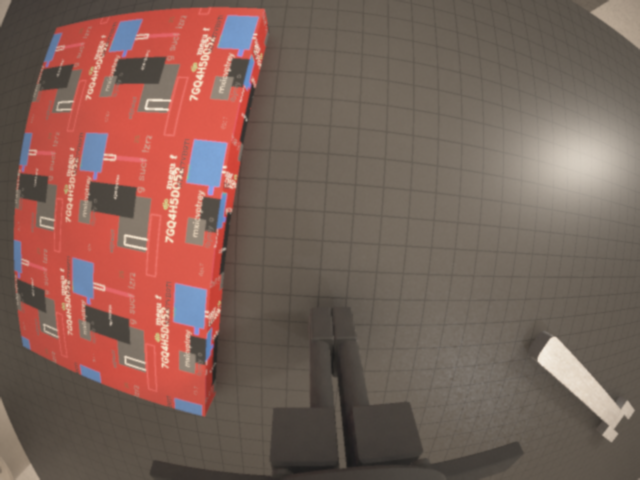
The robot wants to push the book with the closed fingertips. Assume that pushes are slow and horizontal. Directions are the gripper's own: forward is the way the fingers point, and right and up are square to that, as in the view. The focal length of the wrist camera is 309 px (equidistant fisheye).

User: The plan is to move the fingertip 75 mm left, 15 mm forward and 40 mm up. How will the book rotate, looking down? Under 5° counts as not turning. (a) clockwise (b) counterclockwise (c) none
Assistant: c

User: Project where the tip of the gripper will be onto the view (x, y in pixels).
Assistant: [168, 237]

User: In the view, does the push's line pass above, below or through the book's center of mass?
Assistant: Through it
